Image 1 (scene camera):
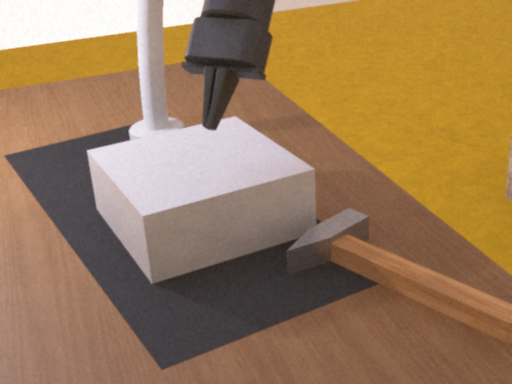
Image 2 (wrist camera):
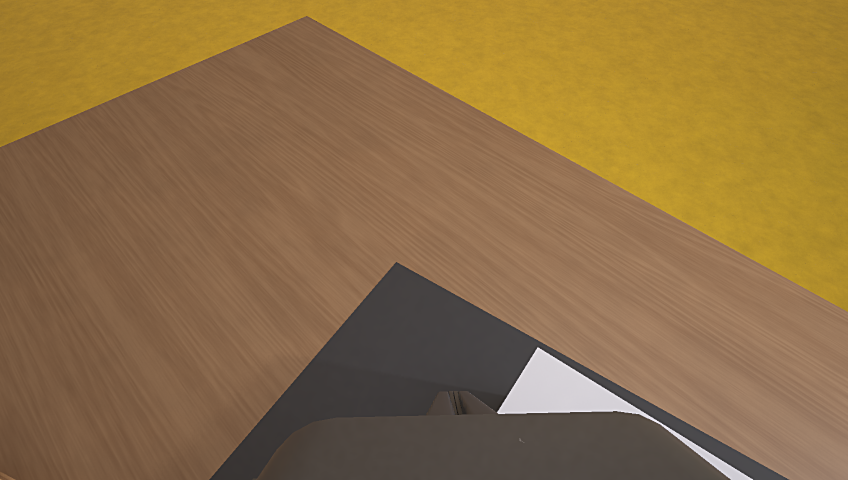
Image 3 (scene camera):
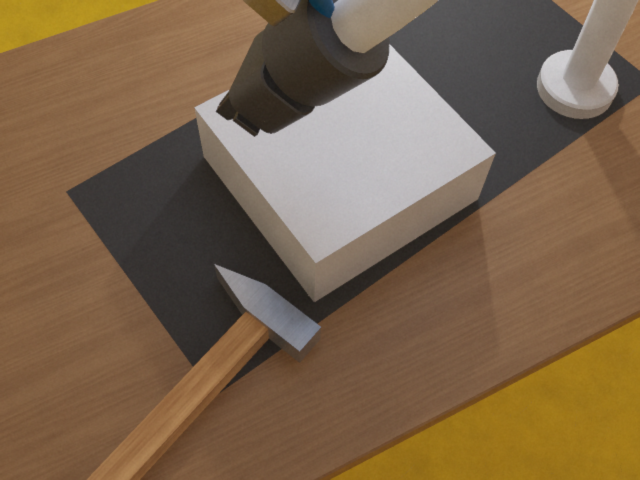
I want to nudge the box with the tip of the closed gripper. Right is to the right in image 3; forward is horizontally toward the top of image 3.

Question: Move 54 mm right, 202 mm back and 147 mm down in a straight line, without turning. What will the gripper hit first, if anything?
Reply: Nothing
